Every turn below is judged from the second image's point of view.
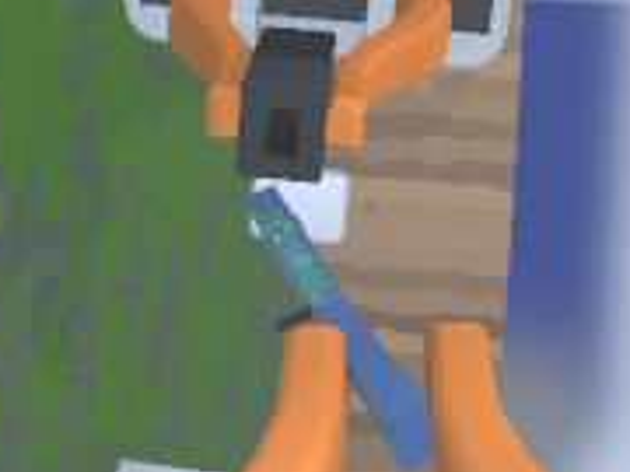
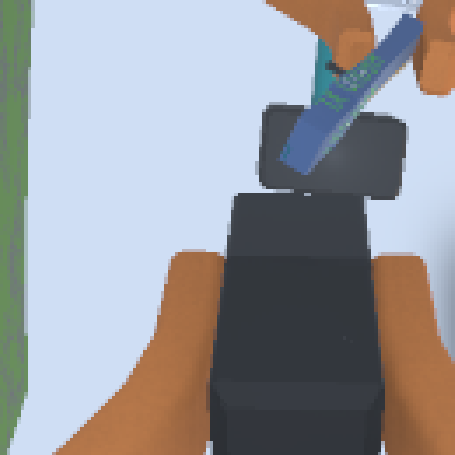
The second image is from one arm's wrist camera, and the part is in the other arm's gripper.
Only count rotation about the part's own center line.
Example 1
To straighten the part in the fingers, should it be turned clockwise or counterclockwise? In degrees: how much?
18 degrees counterclockwise
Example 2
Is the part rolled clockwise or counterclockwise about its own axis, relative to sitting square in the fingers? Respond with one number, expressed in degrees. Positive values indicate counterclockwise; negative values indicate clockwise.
-18
